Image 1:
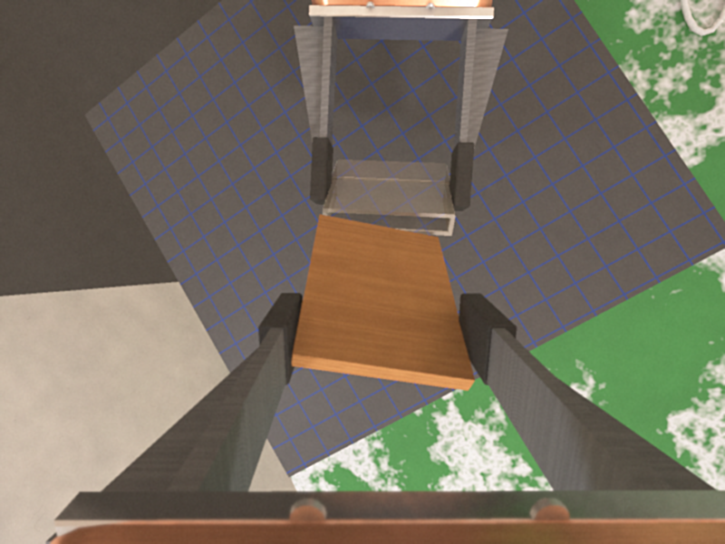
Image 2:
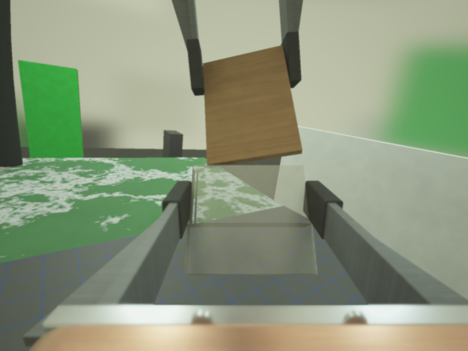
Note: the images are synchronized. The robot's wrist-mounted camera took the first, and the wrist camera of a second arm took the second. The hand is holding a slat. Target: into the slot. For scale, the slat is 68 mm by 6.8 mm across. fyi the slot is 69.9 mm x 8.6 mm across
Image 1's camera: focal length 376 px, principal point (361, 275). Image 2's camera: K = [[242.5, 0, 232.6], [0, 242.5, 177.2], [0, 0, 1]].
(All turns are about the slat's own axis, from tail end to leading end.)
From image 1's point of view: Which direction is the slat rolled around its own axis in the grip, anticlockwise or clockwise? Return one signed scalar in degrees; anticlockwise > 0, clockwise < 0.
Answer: -11.6
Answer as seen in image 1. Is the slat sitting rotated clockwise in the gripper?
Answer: Yes
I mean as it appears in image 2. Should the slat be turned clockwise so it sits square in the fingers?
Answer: Yes
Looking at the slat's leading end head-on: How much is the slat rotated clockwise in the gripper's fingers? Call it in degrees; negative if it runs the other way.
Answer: -11.6
